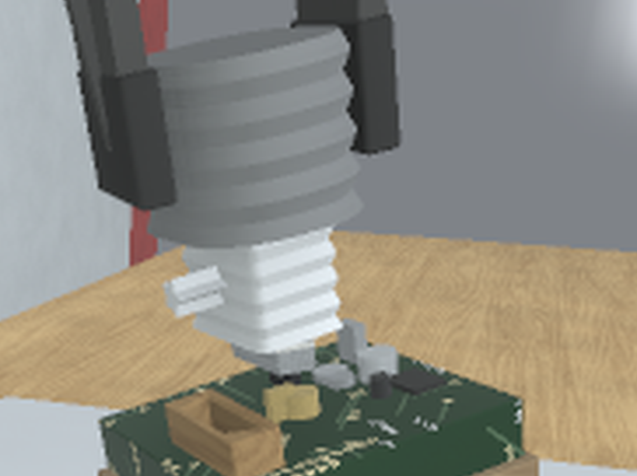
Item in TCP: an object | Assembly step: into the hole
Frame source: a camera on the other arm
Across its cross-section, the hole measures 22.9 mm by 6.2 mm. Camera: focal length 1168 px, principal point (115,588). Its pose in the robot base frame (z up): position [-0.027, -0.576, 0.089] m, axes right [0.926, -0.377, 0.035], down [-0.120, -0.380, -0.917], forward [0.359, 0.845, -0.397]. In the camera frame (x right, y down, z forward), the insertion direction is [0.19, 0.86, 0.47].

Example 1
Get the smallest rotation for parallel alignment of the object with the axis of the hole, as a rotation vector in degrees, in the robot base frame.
[0, 0, 0]
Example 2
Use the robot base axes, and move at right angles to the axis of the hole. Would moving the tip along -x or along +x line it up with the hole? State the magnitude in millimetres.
10.5 mm -x
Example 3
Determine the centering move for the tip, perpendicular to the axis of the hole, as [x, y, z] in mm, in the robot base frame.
[-10.5, 1.3, -2.6]
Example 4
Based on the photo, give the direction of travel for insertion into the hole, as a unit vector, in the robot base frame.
[0.24, 0.00, -0.97]
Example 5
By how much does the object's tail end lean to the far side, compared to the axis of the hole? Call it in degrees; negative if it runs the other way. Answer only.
0
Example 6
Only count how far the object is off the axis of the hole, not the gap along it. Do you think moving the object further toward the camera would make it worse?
No
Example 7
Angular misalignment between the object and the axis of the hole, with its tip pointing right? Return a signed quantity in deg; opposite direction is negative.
0
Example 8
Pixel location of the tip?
(269,361)
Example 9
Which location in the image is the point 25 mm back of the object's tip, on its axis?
(251,223)
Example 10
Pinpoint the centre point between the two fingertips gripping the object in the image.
(244,169)
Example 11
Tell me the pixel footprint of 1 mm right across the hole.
5.5
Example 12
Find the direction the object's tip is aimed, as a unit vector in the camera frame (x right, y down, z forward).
[0.18, 0.86, 0.48]
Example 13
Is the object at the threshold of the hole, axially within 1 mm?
no
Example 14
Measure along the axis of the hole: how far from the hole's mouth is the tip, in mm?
7.3 mm
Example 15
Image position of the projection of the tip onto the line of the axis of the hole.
(213,376)
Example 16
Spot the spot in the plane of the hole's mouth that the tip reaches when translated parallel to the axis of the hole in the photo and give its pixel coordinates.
(274,399)
